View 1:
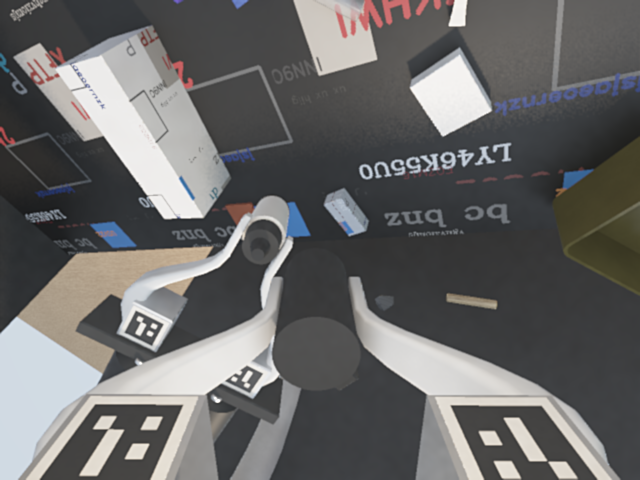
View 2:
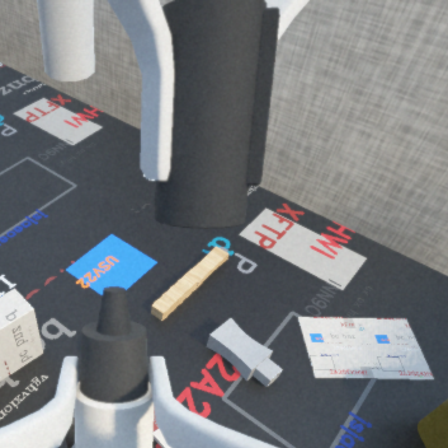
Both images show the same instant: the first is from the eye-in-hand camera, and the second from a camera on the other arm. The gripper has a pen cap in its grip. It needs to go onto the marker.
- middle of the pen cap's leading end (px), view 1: [315, 275]
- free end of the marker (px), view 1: [257, 254]
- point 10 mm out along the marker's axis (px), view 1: [254, 265]
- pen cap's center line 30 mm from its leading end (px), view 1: [315, 333]
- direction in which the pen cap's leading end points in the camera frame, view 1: [0.01, -0.35, 0.94]
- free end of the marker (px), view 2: [114, 289]
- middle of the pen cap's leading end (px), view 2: [198, 220]
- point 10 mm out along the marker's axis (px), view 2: [114, 238]
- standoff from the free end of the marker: 13 mm
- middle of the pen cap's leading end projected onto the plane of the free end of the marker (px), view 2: [195, 280]
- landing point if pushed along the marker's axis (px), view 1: [314, 261]
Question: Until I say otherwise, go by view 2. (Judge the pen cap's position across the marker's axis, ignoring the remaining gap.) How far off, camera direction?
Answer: 9 mm too far from the camera.
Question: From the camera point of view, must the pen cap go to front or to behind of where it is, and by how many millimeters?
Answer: To front, 9 mm
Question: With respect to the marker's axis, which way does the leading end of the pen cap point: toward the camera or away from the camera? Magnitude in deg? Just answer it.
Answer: away, 4 degrees
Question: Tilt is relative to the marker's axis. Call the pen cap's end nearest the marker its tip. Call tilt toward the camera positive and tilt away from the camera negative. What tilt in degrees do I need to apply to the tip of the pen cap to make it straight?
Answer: +4°
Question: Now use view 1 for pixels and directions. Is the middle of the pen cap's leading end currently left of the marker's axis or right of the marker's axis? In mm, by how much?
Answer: right, 19 mm
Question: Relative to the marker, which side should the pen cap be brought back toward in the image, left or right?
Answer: Left
